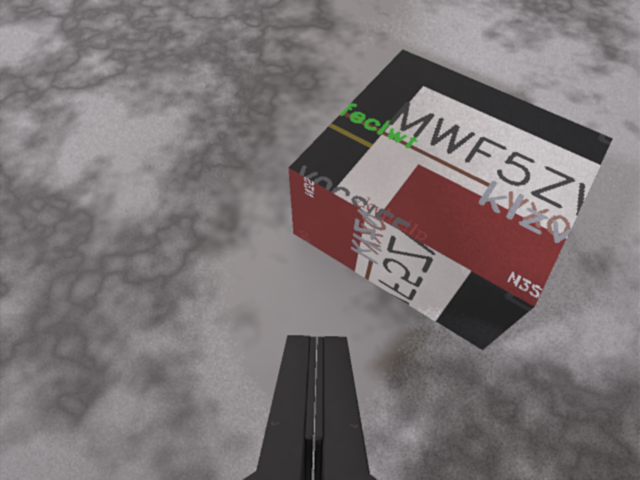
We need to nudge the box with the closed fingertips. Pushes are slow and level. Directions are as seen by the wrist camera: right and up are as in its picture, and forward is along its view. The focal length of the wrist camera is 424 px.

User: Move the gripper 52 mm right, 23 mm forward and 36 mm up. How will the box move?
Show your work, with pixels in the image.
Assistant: The push goes from (316, 359) to (491, 216).
In the image, it goes mostly right.
The center of mass is at (440, 190). Projected to the push's height, it's at (446, 174).
The push's line passes below the center of mass.
Pushing right, below the center of mass, turns it counterclockwise.
Answer: It slides, and turns counterclockwise by about 30° (seen from above).

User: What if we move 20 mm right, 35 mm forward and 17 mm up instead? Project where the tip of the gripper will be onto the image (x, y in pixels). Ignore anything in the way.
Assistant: (378, 278)

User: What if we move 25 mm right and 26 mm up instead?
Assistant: (420, 254)

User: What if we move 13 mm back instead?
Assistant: (315, 376)

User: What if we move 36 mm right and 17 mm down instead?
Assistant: (465, 430)

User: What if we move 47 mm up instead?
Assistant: (316, 165)
